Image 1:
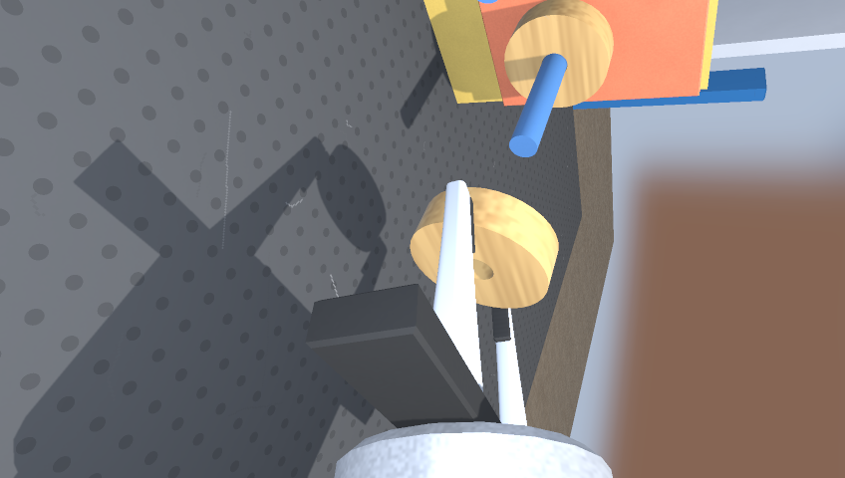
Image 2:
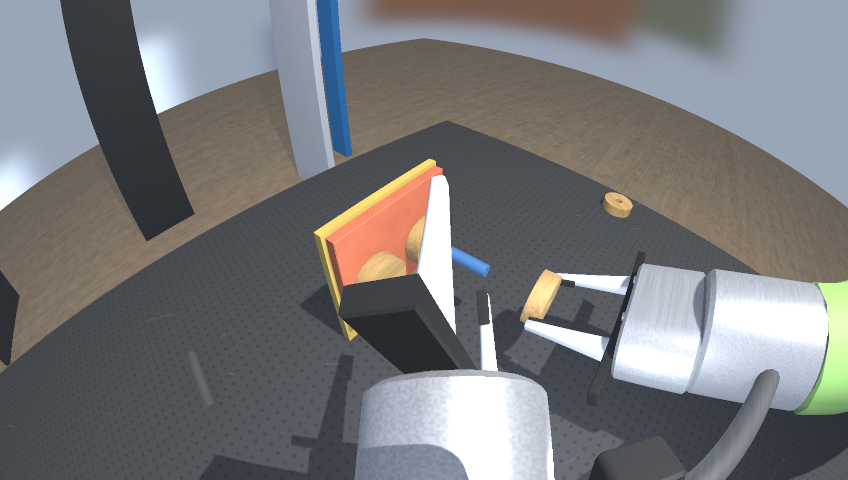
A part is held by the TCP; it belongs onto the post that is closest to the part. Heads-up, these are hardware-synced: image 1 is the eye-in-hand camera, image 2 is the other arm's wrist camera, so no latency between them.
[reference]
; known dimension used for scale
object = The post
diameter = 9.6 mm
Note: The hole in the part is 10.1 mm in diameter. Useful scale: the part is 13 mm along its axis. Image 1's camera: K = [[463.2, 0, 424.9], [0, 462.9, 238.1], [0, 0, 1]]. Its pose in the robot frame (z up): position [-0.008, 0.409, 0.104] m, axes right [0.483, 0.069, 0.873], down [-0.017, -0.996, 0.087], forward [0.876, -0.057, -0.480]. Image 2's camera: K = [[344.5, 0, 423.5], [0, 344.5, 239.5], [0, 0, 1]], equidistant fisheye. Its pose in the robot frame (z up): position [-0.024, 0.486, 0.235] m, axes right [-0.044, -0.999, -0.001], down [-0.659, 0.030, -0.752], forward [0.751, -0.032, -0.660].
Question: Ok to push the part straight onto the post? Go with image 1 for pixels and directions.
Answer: Yes. It's lined up and straight, so push it straight on.
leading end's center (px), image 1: (489, 234)
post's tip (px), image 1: (523, 146)
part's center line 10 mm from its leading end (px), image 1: (479, 261)
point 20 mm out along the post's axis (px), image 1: (507, 188)
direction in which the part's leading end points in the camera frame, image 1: [0.36, -0.77, 0.52]
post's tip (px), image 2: (486, 271)
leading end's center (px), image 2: (533, 295)
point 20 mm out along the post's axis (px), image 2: (510, 283)
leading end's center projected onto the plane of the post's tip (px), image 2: (486, 271)
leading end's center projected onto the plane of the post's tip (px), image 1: (522, 146)
